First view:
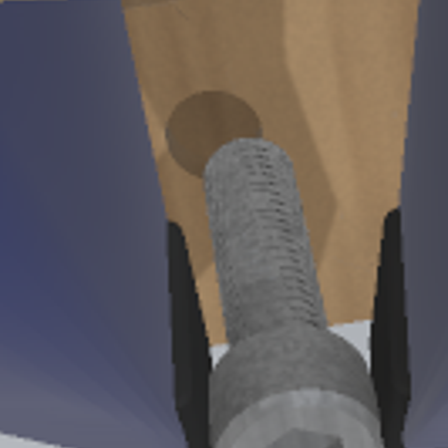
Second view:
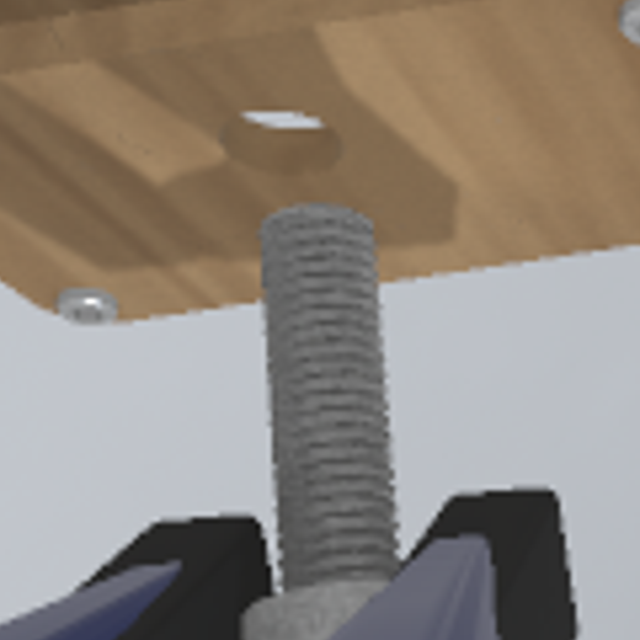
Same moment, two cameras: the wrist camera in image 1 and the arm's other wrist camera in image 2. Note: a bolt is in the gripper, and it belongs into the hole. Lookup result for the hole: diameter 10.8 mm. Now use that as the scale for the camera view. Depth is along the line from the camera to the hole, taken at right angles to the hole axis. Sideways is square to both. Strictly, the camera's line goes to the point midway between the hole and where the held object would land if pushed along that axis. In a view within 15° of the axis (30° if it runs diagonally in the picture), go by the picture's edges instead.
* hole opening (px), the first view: (214, 136)
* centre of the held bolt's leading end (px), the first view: (248, 176)
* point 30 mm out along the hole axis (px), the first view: (214, 285)
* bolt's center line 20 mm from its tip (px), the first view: (269, 288)
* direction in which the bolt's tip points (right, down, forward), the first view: [-0.13, -0.74, 0.66]
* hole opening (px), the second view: (282, 144)
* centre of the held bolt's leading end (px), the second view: (317, 227)
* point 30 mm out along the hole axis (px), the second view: (262, 441)
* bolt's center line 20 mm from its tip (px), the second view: (331, 432)
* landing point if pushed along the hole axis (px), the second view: (322, 140)
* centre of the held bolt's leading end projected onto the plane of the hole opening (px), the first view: (246, 133)
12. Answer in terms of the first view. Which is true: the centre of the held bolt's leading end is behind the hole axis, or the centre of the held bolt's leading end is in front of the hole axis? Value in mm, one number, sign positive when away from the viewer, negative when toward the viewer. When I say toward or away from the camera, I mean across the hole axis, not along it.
-0.3
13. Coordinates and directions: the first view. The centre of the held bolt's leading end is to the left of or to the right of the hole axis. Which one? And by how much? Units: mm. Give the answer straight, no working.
3.6 mm right
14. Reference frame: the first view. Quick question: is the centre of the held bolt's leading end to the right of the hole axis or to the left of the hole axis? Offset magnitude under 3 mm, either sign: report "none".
right
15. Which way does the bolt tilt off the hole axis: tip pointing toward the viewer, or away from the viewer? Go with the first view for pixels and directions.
toward
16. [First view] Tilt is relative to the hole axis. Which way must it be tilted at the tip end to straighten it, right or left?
right
